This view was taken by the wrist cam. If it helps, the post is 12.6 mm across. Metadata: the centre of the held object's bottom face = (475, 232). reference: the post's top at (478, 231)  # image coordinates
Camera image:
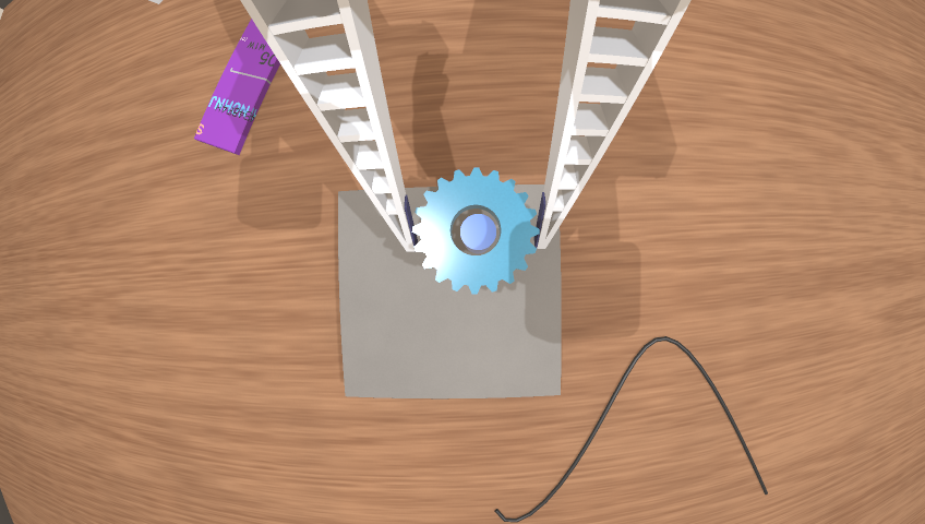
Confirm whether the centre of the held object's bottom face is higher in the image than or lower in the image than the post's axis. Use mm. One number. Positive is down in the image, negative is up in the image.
0.2

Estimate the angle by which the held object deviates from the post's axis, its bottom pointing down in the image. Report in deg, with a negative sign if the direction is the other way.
-0.1
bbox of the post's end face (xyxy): [460, 213, 496, 249]
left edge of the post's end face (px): (460, 231)
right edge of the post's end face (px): (496, 231)
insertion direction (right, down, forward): [0.03, 0.00, 1.00]
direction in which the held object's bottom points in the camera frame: [0.03, 0.00, 1.00]
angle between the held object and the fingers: 29.4°
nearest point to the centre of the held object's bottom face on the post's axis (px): (478, 231)
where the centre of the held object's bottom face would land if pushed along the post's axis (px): (475, 232)
